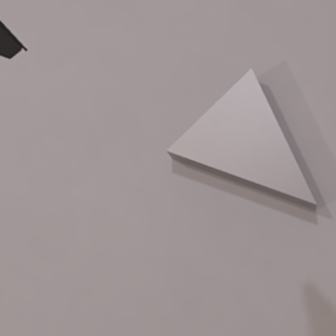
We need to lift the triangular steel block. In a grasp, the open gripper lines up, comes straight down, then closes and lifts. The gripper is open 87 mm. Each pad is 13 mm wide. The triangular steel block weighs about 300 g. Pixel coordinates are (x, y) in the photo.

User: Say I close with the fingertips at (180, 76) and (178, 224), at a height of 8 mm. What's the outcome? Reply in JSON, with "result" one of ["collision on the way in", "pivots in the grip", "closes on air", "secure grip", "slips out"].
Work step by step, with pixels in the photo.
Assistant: Way in: clear.
The fingers overlap it by 7 mm from their tips.
They meet a corner or a slope.
That's too steep for friction to hold.
Answer: {"result": "slips out"}
